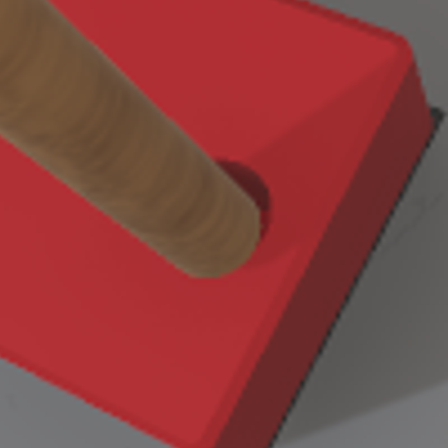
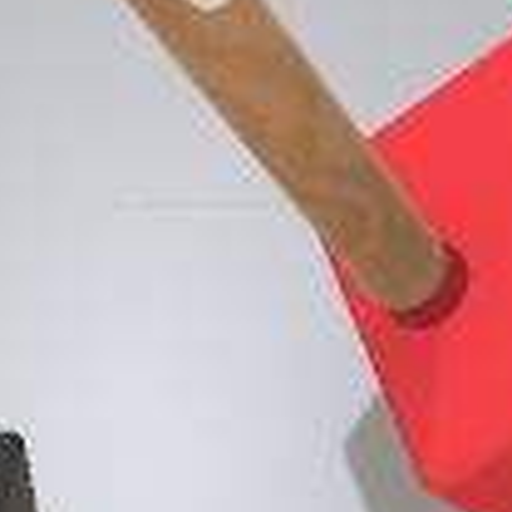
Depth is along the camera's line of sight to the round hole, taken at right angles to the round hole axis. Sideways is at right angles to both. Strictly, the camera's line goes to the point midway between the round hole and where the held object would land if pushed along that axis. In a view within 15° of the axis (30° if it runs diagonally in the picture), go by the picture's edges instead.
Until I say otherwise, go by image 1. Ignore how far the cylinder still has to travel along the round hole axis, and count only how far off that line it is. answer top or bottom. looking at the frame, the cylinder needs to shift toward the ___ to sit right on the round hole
top
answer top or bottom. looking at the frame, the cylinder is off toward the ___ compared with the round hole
bottom
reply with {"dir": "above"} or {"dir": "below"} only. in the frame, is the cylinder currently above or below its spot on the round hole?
{"dir": "below"}
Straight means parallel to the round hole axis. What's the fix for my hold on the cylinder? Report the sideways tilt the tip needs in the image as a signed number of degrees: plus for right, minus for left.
-8°
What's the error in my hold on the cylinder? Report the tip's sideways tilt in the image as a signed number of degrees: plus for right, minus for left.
8°
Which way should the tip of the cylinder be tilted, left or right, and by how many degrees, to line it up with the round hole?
Left, 8 degrees
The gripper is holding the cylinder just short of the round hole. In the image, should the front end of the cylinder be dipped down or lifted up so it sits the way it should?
up
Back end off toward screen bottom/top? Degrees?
Toward screen top, 9°
